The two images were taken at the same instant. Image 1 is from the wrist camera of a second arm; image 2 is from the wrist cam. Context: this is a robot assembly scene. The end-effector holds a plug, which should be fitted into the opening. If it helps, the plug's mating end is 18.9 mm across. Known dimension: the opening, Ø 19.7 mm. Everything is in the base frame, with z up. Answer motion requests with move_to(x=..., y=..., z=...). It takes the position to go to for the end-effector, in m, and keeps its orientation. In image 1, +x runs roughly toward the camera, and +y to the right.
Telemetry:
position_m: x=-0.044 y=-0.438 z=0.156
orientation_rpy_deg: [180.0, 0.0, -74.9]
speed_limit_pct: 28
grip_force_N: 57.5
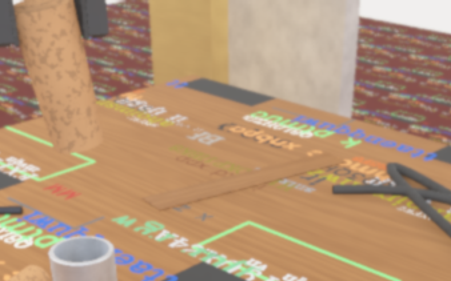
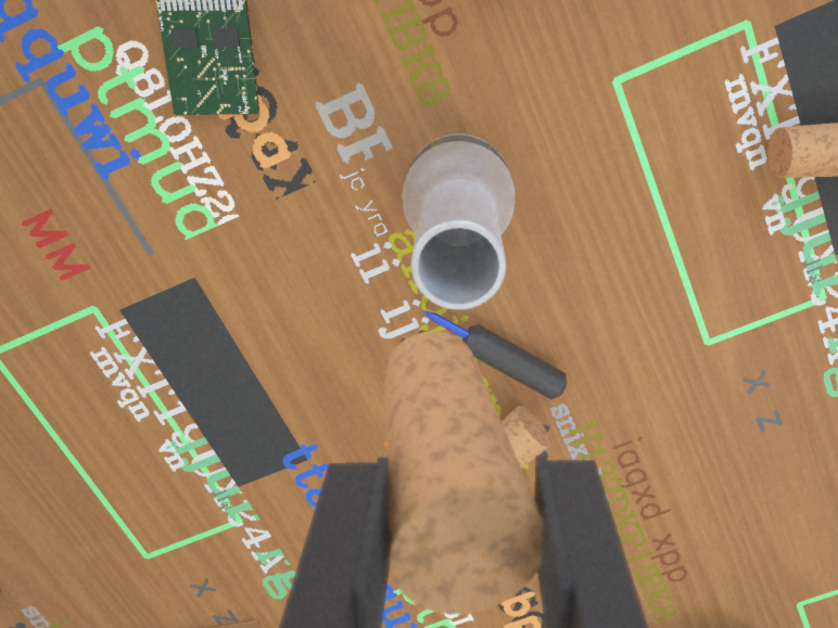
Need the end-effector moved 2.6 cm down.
move_to(x=-0.044, y=-0.438, z=0.130)
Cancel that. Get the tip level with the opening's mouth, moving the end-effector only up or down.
move_to(x=-0.044, y=-0.438, z=0.121)
